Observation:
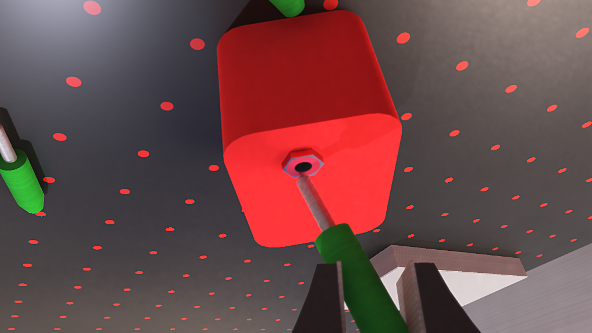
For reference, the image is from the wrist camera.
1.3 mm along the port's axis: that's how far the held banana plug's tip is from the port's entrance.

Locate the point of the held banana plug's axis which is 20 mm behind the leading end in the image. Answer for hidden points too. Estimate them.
(335,241)
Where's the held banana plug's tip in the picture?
(301,178)
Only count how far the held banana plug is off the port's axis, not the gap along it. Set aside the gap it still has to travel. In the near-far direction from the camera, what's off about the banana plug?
It's too far from the camera.
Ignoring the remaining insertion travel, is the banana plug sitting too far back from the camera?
Yes.
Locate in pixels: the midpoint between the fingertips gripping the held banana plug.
(370,272)
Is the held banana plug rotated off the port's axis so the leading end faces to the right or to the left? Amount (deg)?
left, 15.7 degrees
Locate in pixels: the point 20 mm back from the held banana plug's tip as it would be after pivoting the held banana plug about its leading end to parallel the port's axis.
(314,247)
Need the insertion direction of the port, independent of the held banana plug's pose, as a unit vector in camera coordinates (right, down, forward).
[-0.14, -0.82, 0.56]
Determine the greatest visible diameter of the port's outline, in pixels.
18 px
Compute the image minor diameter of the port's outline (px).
10 px
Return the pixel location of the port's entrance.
(303,166)
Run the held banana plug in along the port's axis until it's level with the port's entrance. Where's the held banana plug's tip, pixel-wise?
(301,174)
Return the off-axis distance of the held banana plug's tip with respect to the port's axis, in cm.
0.36 cm
